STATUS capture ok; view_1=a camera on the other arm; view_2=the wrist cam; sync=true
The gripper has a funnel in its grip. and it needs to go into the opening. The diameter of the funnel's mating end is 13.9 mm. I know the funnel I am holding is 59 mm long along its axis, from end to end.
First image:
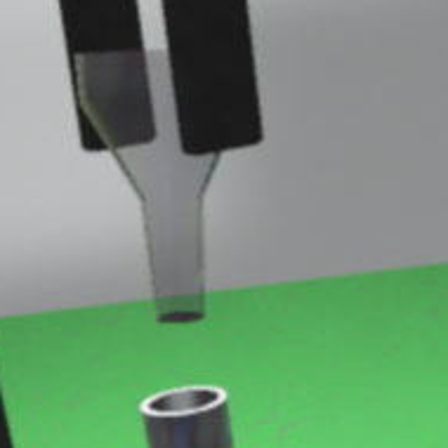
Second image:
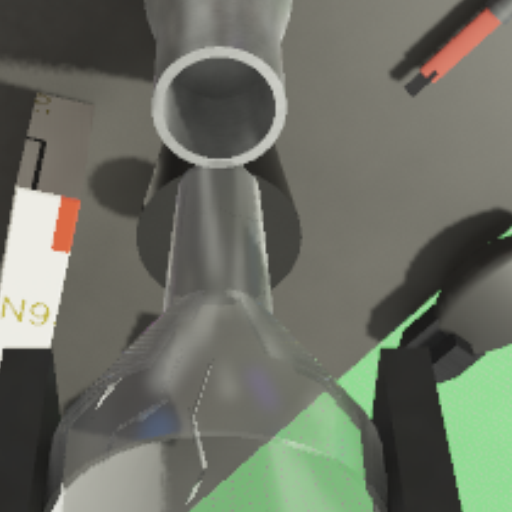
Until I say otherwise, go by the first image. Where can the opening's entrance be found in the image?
(183, 400)

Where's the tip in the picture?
(180, 318)

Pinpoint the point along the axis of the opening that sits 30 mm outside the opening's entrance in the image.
(163, 273)

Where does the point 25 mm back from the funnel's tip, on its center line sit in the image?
(172, 207)

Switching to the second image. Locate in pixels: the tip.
(218, 193)

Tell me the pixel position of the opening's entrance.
(219, 109)

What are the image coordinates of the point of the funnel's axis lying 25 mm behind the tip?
(217, 319)

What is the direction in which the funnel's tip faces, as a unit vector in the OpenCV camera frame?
[0.01, -0.73, 0.69]

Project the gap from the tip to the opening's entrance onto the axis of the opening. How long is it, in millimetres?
19.0 mm

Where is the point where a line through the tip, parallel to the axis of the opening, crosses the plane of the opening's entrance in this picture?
(218, 124)

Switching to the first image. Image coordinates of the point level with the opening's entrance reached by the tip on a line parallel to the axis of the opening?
(192, 397)

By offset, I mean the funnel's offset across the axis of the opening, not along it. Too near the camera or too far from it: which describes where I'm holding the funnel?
Too far from it.

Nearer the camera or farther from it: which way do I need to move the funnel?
Nearer the camera.

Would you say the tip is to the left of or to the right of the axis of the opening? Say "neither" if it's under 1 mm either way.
right

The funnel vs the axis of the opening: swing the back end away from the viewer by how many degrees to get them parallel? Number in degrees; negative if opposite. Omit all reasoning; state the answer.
-2.3

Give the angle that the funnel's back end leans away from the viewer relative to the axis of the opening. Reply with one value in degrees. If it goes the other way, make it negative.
2.3

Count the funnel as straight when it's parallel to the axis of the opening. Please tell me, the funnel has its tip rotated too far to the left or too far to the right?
Too far to the left.

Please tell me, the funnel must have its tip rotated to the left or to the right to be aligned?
To the right.
